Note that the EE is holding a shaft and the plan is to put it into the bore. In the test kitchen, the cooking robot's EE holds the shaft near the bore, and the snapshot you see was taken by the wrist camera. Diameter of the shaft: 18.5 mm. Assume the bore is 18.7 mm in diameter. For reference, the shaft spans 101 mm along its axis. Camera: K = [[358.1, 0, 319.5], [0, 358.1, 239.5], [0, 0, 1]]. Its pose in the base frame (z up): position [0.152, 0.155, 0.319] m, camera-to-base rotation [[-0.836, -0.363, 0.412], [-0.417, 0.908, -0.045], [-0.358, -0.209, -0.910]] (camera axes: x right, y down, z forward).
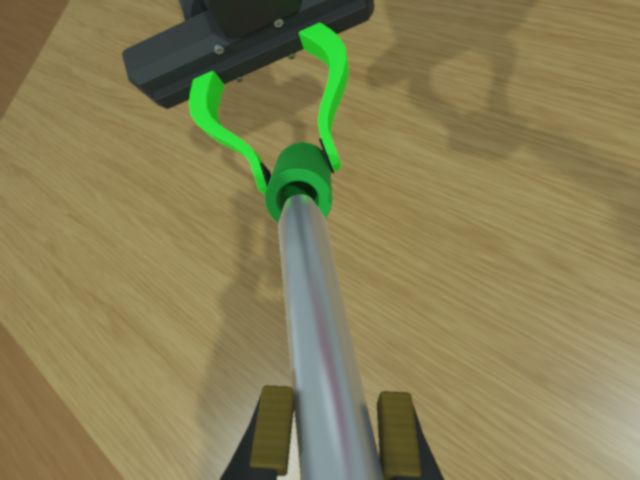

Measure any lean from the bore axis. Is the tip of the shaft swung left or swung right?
It's swung left.
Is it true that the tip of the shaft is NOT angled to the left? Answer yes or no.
no
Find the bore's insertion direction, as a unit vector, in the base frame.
[0.53, -0.50, -0.68]
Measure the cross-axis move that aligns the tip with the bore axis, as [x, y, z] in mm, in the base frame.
[0.7, 4.3, -2.6]
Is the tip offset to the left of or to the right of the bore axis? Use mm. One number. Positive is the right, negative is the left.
0.6
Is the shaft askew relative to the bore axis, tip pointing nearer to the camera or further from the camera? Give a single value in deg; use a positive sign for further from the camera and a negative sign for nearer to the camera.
-14
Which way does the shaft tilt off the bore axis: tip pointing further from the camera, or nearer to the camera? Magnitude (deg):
14° nearer
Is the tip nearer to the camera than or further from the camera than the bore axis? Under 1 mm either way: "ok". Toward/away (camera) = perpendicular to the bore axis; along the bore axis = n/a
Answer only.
Nearer
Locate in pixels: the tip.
(299, 206)
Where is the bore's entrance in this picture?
(298, 201)
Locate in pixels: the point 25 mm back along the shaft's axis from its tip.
(306, 251)
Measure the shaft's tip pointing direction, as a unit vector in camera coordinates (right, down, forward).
[-0.14, -0.71, 0.69]
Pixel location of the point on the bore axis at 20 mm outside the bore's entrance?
(295, 221)
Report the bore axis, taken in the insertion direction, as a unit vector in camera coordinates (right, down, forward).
[0.01, -0.50, 0.86]
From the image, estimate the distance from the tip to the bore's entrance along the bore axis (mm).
16.3
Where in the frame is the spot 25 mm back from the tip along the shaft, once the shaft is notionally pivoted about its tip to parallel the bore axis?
(295, 237)
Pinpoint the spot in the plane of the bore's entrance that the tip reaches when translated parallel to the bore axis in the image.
(301, 191)
